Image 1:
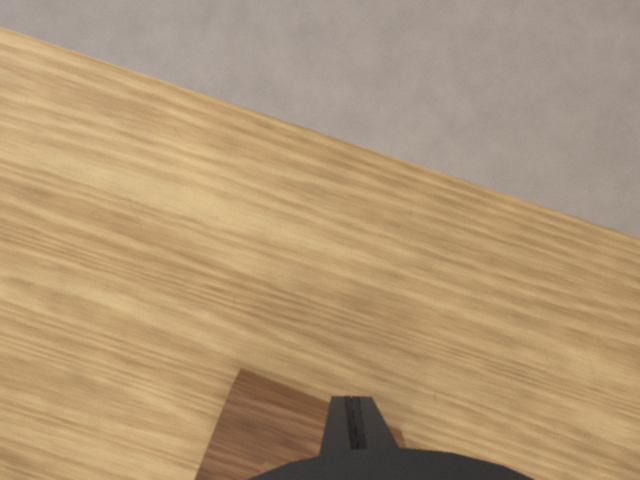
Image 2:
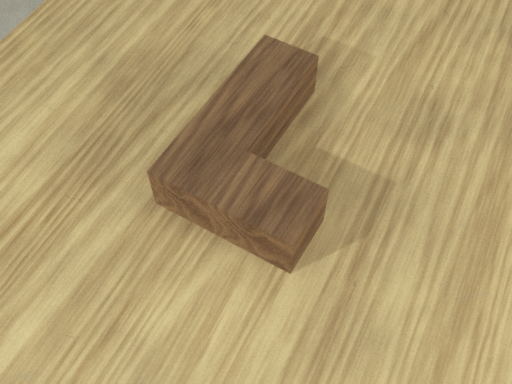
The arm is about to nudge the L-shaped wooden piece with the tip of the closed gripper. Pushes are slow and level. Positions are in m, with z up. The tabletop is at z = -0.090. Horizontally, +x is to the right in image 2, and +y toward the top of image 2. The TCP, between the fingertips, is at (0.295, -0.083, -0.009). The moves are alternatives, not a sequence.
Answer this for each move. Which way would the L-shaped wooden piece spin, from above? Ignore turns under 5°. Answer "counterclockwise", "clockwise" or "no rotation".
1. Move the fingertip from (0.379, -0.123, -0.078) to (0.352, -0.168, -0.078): clockwise
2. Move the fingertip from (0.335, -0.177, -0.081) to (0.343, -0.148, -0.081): no rotation
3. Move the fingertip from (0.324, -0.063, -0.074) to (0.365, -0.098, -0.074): clockwise
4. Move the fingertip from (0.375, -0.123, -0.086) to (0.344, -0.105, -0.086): counterclockwise
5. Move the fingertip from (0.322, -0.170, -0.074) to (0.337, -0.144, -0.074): no rotation
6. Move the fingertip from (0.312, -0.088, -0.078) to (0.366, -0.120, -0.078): clockwise
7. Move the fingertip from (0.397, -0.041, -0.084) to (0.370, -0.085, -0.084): no rotation
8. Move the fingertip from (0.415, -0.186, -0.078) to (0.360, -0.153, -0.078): clockwise
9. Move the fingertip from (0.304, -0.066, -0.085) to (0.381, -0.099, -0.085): clockwise
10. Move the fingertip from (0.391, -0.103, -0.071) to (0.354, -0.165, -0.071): clockwise
